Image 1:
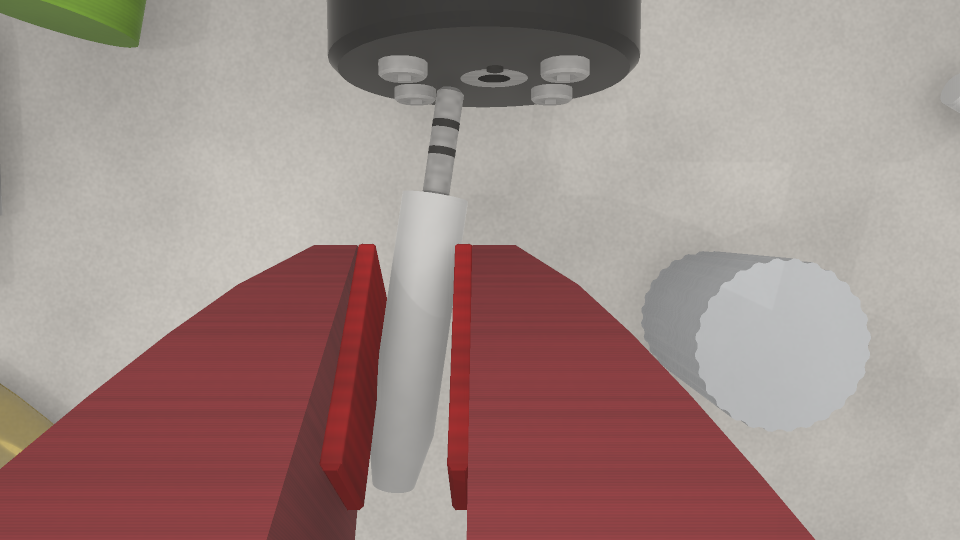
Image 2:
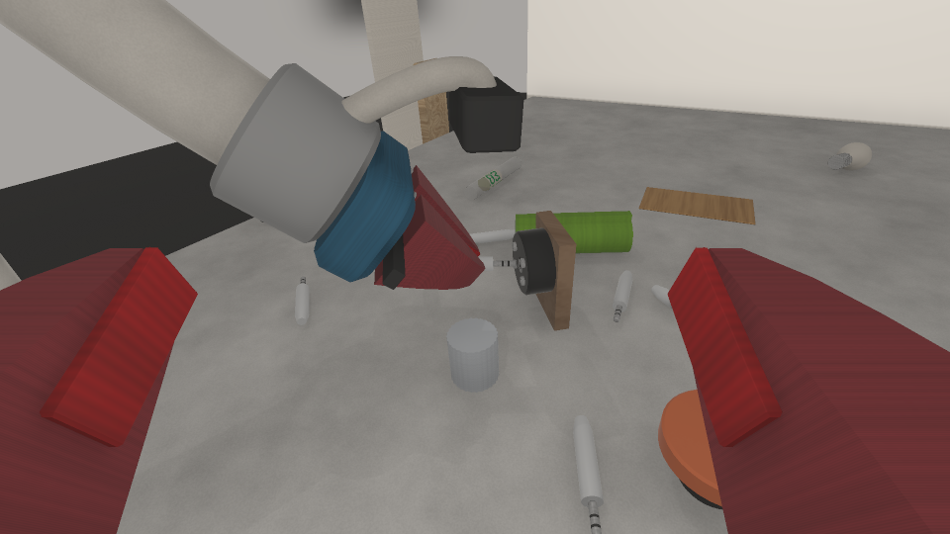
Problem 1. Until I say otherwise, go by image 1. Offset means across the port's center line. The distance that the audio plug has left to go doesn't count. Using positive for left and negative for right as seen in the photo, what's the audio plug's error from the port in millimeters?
+5.5 mm
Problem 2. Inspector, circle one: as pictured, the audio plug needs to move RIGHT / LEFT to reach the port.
Right
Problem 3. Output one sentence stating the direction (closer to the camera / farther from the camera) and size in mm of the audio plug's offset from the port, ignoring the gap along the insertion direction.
The audio plug is 1.9 mm farther from the camera.
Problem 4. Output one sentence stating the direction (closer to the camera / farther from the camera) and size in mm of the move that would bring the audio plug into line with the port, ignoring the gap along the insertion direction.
Move it 1.9 mm closer to the camera.
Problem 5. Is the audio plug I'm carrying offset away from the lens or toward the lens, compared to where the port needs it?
It's offset away from the lens.
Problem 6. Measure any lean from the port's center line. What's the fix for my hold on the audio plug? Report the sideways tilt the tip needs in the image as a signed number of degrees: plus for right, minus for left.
-8.4°
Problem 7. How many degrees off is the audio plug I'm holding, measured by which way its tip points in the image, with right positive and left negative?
8.4°
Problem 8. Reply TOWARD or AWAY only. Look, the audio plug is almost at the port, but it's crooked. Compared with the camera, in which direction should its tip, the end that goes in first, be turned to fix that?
TOWARD
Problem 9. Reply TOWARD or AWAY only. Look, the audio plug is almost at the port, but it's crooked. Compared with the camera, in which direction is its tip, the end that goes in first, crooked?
AWAY
